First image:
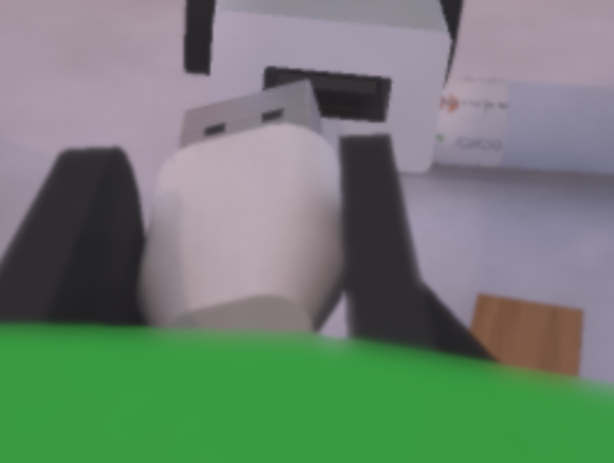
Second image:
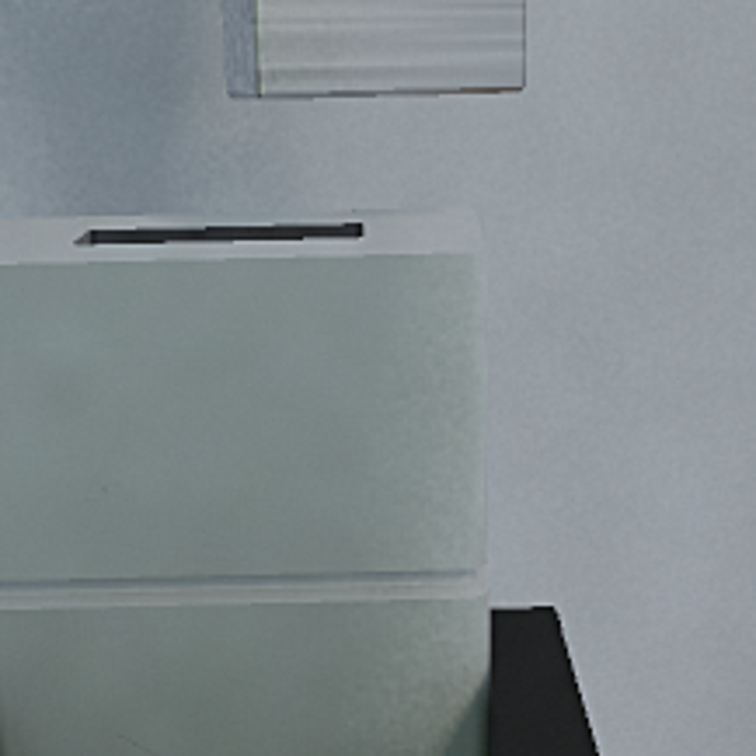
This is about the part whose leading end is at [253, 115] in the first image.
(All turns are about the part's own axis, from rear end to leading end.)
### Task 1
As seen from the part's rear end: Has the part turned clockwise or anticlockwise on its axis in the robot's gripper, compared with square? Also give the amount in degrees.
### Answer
anticlockwise, 12°
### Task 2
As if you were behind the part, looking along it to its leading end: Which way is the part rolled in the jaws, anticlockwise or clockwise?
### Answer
anticlockwise
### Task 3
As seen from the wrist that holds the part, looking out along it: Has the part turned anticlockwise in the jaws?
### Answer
yes
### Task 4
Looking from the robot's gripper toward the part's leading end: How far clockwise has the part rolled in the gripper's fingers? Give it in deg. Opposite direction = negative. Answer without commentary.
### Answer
-12
